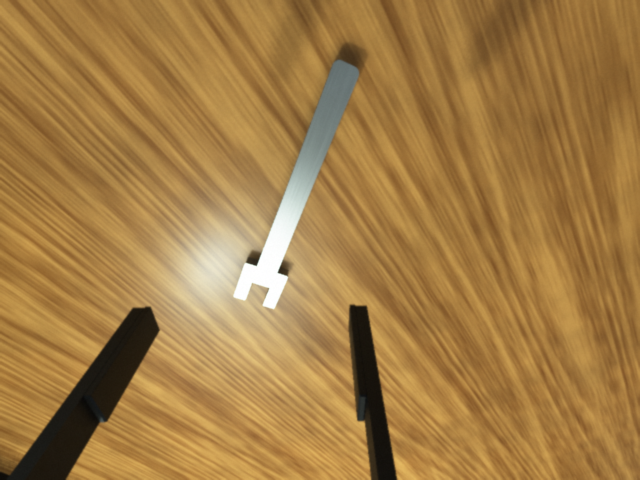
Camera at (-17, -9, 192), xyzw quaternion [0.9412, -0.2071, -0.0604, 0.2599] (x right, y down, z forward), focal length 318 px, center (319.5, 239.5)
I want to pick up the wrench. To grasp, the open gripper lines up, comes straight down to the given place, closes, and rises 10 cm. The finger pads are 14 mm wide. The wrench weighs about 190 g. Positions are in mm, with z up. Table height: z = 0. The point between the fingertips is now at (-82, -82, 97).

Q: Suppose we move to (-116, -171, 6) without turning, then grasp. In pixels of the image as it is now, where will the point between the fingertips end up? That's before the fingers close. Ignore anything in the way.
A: (294, 321)

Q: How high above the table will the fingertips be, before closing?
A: 6 mm

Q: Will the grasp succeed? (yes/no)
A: no

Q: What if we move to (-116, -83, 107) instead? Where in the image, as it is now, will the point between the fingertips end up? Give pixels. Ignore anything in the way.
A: (175, 362)

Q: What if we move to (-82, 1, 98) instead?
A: (99, 125)

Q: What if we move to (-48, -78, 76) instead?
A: (323, 253)

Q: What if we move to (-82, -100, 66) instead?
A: (280, 296)

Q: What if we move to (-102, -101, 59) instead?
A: (250, 301)

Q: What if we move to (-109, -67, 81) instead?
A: (189, 287)

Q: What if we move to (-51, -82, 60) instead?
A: (322, 242)
